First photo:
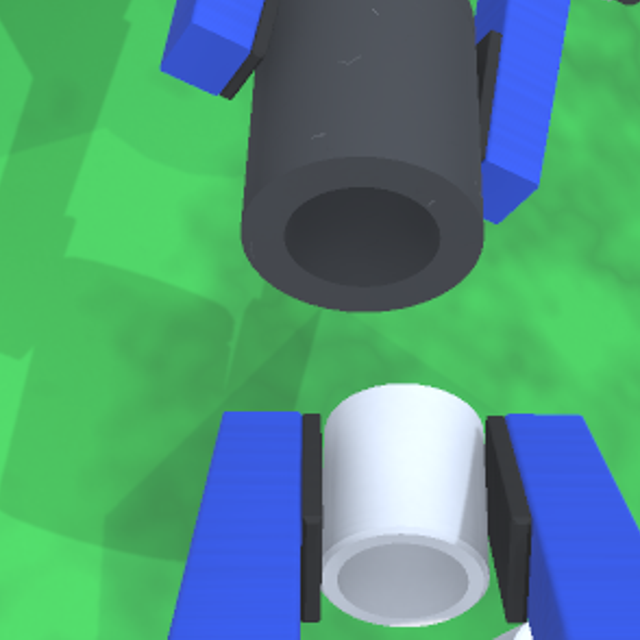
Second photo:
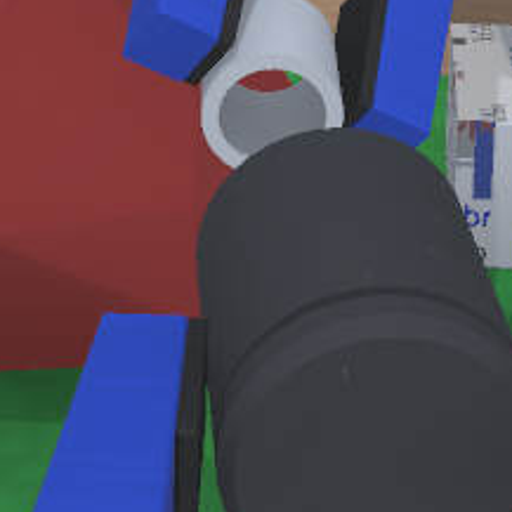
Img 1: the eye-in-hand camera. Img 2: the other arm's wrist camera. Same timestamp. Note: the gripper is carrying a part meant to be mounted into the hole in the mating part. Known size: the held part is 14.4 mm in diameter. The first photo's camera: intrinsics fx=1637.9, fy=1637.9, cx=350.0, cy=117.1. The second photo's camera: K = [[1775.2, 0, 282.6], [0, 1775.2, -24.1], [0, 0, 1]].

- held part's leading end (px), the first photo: [404, 435]
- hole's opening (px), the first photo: [362, 238]
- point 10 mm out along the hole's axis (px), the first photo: [360, 319]
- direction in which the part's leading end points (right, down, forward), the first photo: [0.03, -0.65, 0.76]
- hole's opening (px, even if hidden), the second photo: [332, 251]
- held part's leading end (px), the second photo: [272, 116]
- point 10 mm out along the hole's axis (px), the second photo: [319, 199]
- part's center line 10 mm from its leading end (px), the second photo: [269, 70]
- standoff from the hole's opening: 23 mm
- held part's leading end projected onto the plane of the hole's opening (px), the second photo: [295, 227]
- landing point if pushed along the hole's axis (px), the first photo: [404, 236]
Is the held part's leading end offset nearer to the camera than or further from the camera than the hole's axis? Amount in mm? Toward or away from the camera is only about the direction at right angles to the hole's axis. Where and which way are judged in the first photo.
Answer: 0 mm
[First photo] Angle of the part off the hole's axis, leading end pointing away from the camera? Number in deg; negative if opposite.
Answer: +5
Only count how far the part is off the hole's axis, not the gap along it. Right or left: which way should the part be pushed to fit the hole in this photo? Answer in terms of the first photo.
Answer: It should be pushed to the left.
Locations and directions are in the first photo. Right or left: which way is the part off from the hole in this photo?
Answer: It's off to the right.
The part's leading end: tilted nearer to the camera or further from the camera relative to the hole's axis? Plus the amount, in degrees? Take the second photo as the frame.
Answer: 4 degrees further
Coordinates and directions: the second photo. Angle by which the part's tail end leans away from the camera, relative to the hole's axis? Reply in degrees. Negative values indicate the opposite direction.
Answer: -4
